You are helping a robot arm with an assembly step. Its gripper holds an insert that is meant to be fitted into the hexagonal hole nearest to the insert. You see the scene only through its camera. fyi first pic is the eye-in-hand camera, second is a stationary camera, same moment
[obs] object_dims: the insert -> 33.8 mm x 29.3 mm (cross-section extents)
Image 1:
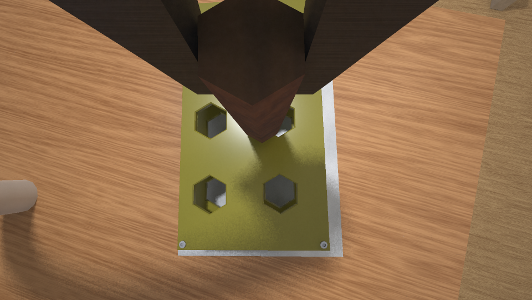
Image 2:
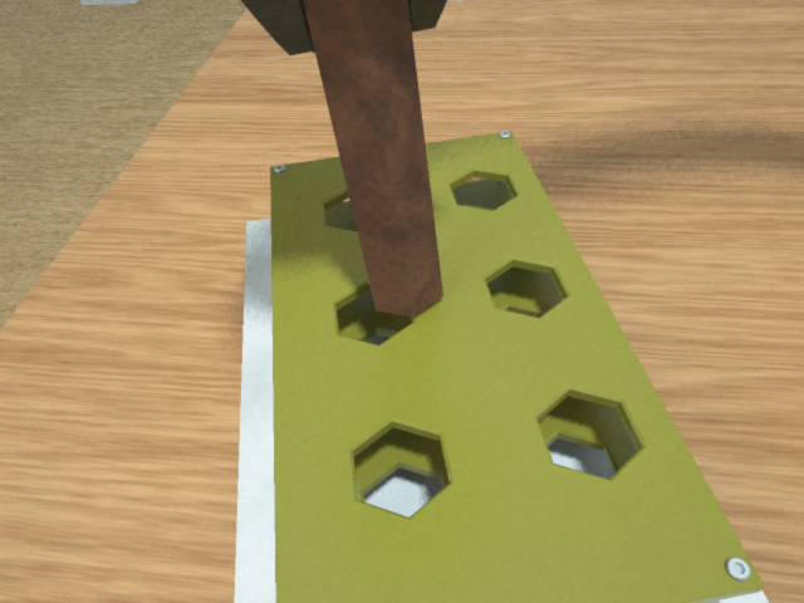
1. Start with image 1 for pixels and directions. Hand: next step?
Swing the insert's upper end 3.4° left and 4.0° up in the image, pivoting on its tip. Shift the insert 1.56 cm right and 0.74 cm up in the image. Then push it straight in.

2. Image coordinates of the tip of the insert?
(261, 125)

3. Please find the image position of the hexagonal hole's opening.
(277, 118)

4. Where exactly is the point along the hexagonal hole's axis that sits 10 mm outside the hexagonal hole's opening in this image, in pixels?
(277, 115)

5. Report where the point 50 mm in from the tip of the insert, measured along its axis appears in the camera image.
(260, 113)

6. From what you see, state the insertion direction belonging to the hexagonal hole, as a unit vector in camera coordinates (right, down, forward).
[0.06, 0.11, 0.99]

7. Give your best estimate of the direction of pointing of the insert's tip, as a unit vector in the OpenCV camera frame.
[0.00, 0.04, 1.00]

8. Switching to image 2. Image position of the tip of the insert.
(406, 290)

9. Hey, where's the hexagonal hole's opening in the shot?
(373, 311)

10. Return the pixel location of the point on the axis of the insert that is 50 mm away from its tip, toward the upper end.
(389, 192)

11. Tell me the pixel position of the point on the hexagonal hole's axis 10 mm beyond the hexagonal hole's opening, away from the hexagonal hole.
(370, 295)

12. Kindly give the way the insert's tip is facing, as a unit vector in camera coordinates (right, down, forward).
[0.14, 0.72, 0.69]

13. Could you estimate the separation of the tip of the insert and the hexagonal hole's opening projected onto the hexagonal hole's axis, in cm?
0.21 cm

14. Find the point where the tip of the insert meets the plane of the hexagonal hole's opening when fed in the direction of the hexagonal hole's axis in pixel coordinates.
(406, 293)

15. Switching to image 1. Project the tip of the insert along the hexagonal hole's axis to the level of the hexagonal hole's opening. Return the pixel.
(261, 126)
